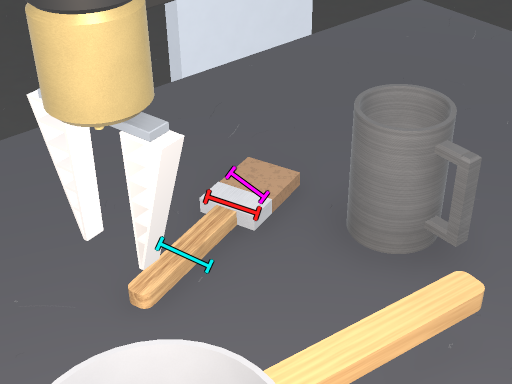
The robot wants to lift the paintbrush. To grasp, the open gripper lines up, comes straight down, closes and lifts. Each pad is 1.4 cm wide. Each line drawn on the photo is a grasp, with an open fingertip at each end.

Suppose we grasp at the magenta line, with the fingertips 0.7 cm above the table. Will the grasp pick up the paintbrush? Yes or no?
No
